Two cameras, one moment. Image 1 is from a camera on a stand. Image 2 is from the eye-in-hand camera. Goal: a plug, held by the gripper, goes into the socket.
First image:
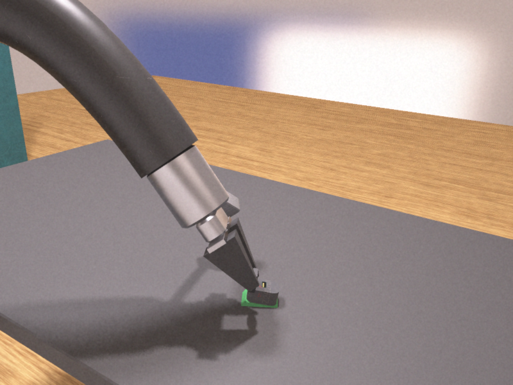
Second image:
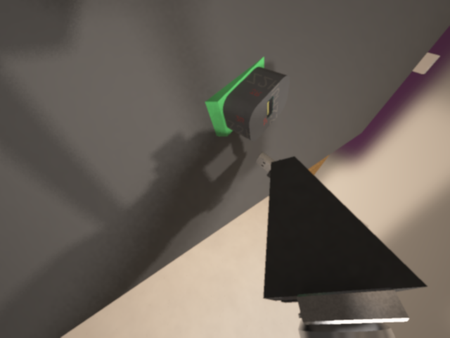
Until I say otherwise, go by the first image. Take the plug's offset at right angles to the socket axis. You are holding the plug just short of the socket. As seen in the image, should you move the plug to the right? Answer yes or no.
Yes

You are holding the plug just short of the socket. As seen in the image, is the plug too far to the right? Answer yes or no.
No
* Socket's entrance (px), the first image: [264, 284]
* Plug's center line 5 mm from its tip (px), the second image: [264, 161]
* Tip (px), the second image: [258, 157]
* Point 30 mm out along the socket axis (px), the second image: [318, 128]

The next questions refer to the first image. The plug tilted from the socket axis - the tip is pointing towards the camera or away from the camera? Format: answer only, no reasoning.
Away

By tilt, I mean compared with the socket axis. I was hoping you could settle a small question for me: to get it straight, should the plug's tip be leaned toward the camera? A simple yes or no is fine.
Yes
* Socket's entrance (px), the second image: [269, 107]

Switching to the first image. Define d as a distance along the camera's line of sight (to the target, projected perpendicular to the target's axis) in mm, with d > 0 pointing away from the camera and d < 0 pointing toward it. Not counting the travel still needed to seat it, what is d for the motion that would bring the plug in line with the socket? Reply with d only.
30.2

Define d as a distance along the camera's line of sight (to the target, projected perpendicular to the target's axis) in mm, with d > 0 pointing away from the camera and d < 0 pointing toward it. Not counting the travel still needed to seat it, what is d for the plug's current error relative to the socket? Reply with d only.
-30.2
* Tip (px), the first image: [250, 293]
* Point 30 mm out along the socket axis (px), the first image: [268, 265]
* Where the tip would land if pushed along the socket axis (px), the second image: [254, 154]
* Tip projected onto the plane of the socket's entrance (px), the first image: [250, 295]
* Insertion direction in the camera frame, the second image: [-0.73, -0.52, 0.44]
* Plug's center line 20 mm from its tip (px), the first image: [252, 282]
